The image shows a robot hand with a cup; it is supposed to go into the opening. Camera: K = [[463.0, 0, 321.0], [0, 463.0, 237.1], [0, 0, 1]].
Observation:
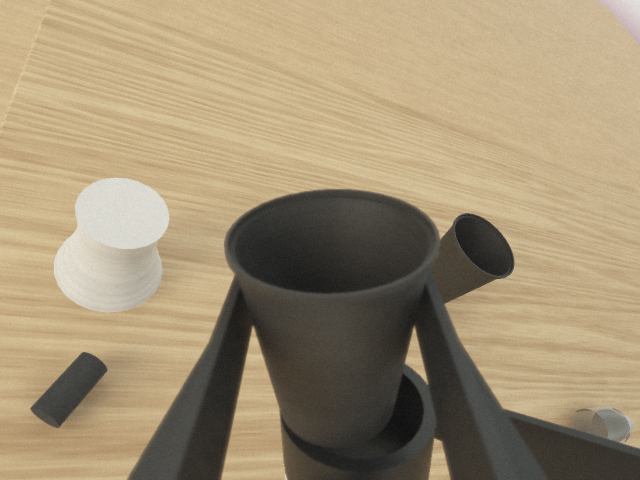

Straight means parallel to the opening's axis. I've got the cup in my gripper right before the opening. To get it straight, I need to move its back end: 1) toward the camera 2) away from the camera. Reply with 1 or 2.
2

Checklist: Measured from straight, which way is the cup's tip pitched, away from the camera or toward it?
The tip is pitched 3.1° away from the camera.

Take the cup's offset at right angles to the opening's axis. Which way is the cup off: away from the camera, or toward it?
toward

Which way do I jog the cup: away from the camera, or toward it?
away

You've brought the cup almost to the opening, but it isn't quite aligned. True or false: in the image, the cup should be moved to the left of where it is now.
False
